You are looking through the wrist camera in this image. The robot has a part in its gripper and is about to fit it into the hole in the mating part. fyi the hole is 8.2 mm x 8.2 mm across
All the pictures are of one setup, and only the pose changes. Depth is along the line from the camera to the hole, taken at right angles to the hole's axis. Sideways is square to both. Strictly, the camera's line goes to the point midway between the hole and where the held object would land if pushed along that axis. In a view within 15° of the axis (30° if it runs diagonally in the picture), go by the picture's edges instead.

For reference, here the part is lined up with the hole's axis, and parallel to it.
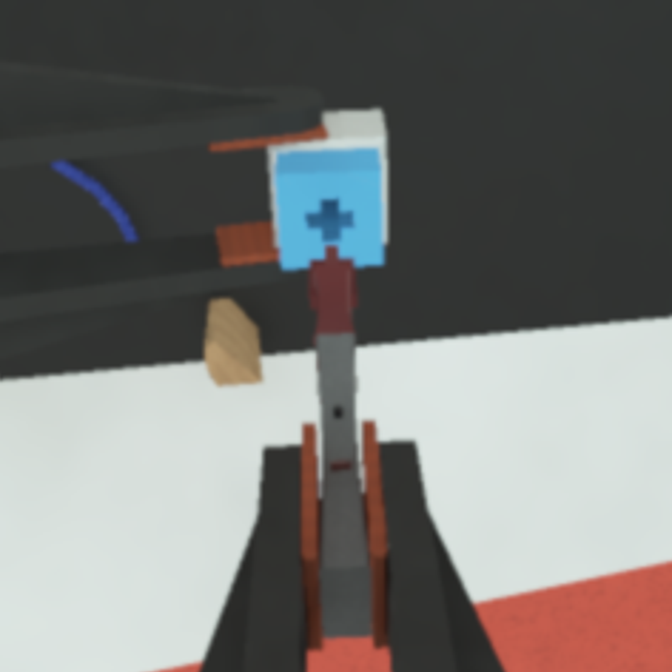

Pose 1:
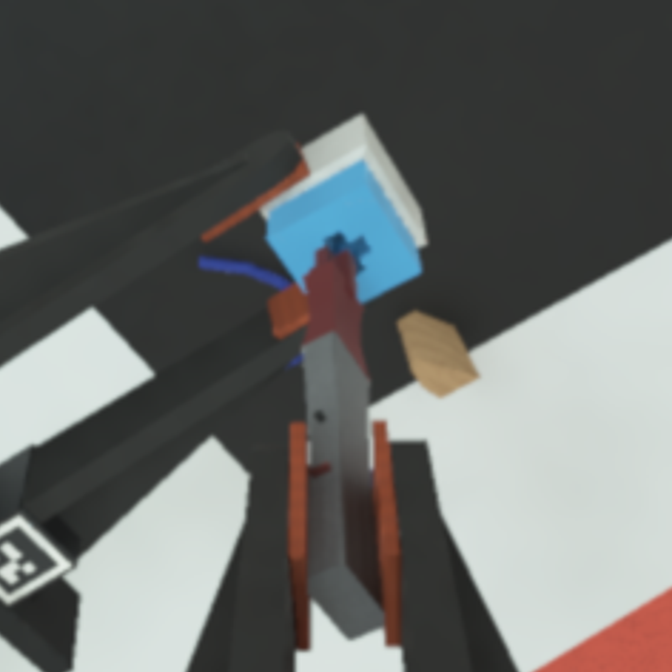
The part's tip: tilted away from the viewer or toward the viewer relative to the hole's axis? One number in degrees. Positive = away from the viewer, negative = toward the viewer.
0

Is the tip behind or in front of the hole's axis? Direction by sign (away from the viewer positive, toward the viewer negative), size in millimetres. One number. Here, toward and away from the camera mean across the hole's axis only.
1.1

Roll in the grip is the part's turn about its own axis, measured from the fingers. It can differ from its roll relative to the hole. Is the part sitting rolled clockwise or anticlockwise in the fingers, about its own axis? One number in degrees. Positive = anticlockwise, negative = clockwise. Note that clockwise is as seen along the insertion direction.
28
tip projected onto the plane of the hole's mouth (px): [331, 262]

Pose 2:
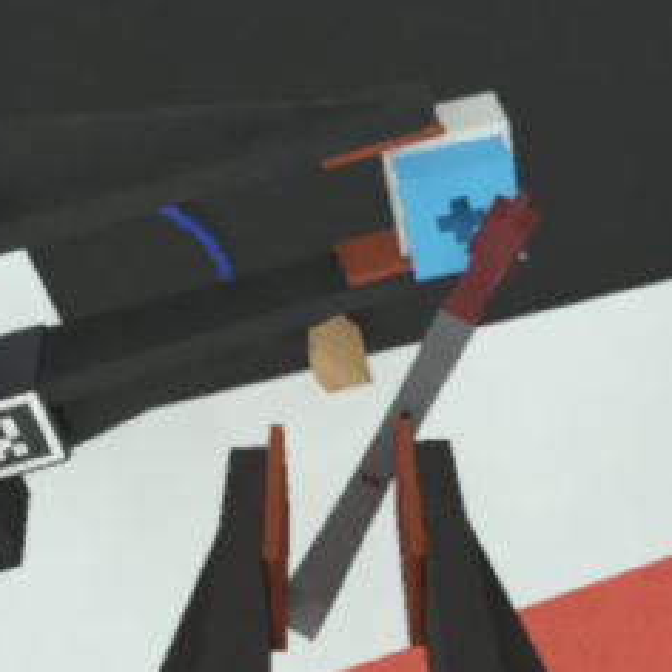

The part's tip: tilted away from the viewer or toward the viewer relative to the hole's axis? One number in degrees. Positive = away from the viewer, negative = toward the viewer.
-3

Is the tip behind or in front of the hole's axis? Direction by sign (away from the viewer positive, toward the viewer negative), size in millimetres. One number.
-4.5

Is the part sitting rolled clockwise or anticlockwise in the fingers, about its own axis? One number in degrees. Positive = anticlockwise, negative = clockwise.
-15
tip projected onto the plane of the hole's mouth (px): [503, 178]
